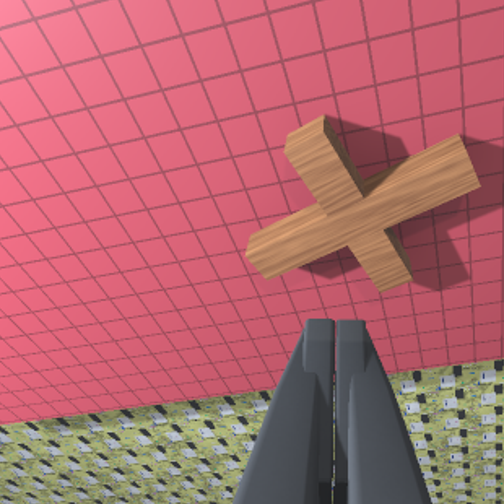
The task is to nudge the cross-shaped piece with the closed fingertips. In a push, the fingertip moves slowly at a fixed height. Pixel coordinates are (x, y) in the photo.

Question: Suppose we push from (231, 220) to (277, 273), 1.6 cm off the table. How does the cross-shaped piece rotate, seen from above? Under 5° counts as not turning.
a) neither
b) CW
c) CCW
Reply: c
